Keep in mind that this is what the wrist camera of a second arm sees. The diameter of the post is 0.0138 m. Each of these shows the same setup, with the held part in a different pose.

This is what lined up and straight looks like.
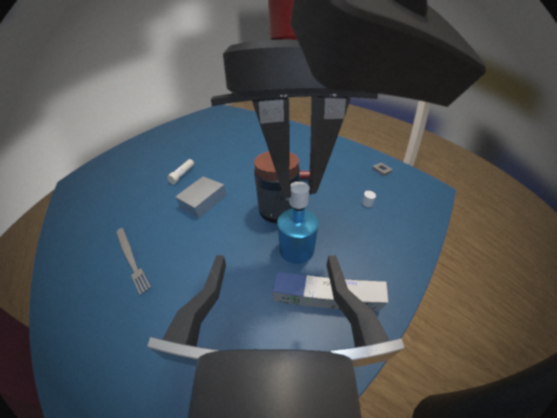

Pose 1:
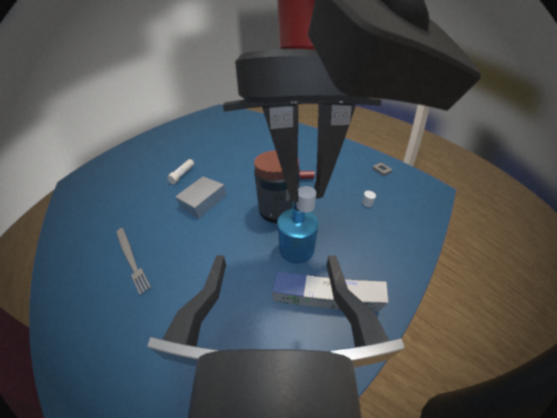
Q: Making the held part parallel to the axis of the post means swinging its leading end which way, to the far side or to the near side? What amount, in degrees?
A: Near side, 1°
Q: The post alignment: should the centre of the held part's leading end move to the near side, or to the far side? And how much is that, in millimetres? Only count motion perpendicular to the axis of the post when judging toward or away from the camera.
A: Near side, 2.4 mm
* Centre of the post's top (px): (298, 207)

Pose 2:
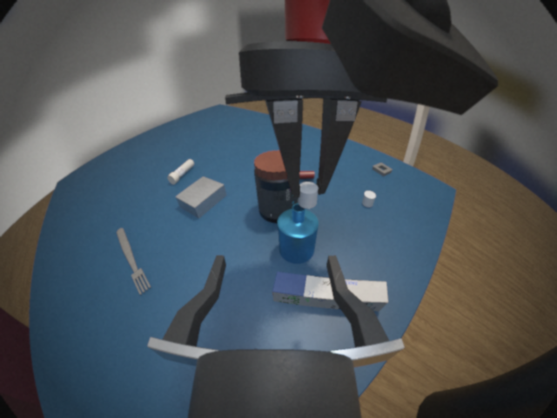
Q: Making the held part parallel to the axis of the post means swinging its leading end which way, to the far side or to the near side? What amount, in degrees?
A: 0°
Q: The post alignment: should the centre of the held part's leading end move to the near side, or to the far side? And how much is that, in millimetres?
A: Near side, 2.4 mm
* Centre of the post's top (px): (298, 207)

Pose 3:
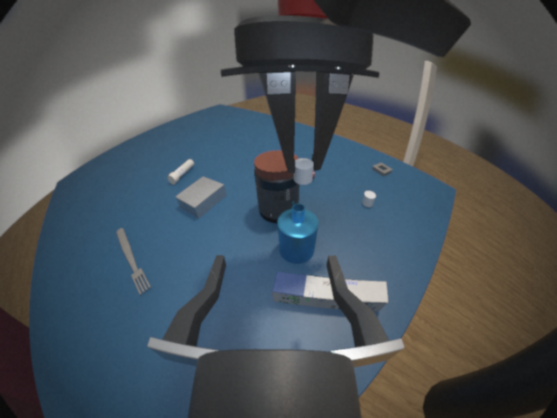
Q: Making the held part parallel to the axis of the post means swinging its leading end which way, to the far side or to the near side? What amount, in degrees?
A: Near side, 4°
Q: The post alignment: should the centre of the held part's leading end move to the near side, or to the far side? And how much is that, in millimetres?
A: Near side, 15.5 mm
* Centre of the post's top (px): (298, 207)

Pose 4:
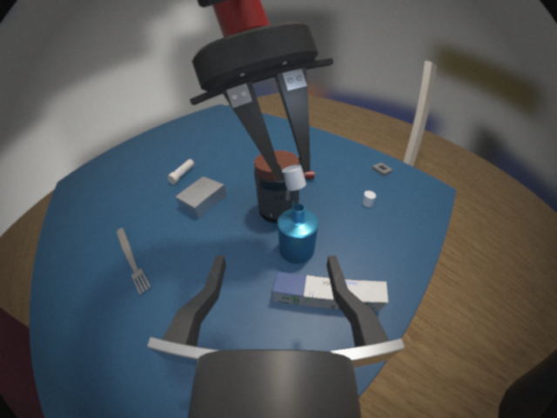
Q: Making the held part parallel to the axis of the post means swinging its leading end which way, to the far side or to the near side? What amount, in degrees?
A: Far side, 14°
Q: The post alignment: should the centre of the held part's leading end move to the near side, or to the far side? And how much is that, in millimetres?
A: Near side, 4.0 mm
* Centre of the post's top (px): (298, 207)

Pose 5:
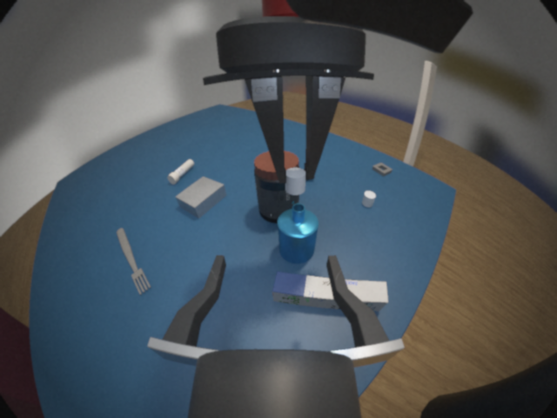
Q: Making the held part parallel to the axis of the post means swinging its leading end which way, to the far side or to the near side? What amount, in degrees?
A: Far side, 2°
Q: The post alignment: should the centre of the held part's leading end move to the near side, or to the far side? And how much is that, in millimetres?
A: Near side, 0.6 mm
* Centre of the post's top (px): (298, 207)

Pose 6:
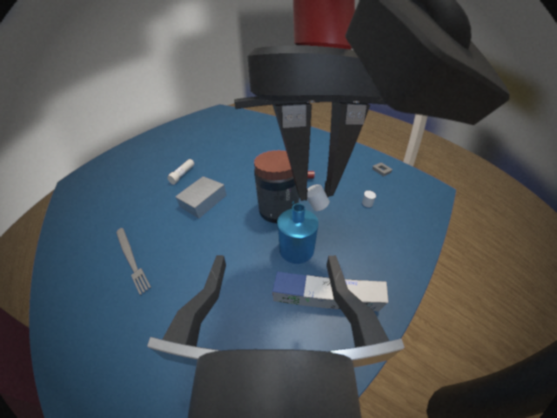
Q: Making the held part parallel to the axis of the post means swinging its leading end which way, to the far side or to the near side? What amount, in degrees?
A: Far side, 3°
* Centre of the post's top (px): (298, 207)

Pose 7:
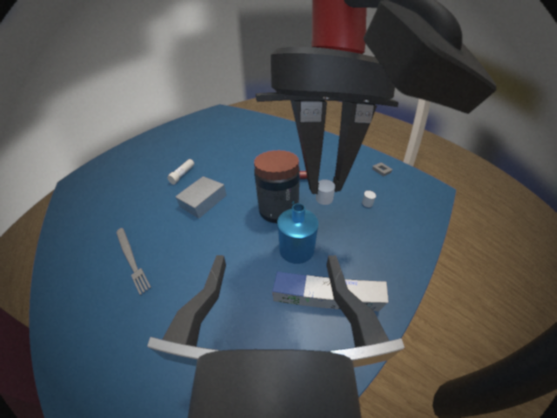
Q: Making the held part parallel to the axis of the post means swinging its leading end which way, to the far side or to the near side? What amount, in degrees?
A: Near side, 5°
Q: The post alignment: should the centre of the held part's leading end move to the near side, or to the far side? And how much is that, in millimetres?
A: Near side, 16.8 mm
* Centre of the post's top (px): (298, 207)
